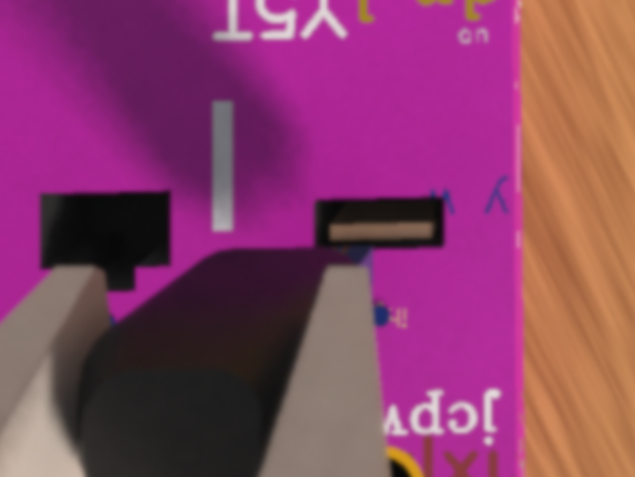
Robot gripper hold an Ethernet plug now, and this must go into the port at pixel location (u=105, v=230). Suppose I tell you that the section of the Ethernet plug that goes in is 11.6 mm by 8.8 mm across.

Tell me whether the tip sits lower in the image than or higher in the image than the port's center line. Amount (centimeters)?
0.4 cm lower

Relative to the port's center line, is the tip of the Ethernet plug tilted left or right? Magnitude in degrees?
0°

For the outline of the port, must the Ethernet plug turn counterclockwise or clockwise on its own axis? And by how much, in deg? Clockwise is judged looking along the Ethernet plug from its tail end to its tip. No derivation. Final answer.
1° counterclockwise

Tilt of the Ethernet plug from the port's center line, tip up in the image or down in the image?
down

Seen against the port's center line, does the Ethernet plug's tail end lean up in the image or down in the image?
up

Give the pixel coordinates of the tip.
(308, 284)

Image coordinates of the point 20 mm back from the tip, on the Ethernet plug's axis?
(262, 337)

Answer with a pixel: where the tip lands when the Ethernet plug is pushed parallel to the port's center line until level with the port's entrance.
(320, 266)

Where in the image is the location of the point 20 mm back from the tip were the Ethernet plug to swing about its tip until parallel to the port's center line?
(261, 354)
